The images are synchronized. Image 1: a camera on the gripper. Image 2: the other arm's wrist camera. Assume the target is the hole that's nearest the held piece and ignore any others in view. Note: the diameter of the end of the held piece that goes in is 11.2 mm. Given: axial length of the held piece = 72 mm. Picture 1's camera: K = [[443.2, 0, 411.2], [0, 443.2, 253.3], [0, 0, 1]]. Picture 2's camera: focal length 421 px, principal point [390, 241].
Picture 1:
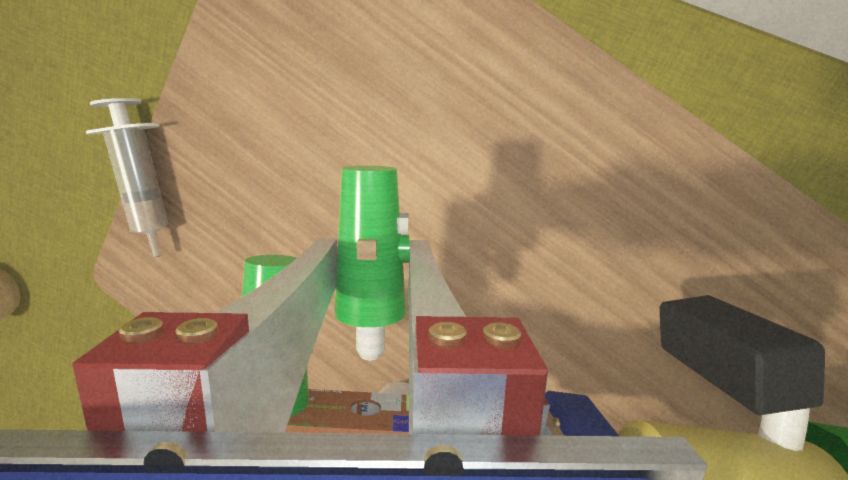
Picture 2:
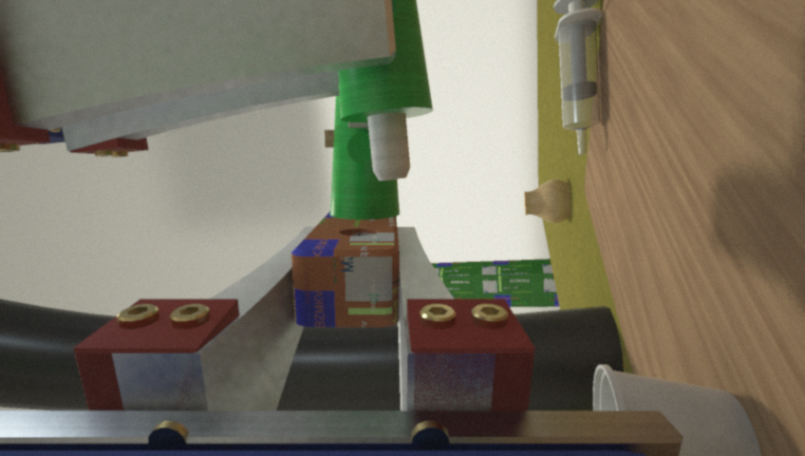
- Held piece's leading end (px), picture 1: [370, 354]
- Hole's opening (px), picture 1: [365, 406]
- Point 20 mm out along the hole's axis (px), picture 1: [368, 356]
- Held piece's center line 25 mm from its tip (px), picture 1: [370, 295]
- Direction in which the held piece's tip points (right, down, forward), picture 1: [-0.02, 0.96, 0.29]
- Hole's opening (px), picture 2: [358, 231]
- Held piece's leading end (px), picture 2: [392, 179]
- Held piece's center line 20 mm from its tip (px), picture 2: [386, 109]
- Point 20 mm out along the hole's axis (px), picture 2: [357, 165]
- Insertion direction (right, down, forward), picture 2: [0.00, 0.98, 0.22]
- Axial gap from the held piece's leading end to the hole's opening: 16.1 mm
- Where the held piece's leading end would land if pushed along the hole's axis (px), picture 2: [392, 232]
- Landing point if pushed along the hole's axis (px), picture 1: [368, 392]
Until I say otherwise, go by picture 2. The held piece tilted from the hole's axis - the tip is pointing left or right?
Right
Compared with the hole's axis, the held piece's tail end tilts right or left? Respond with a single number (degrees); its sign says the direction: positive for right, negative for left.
-5.4
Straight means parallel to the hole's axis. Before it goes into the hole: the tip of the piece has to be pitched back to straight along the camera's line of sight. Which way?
Away from the lens
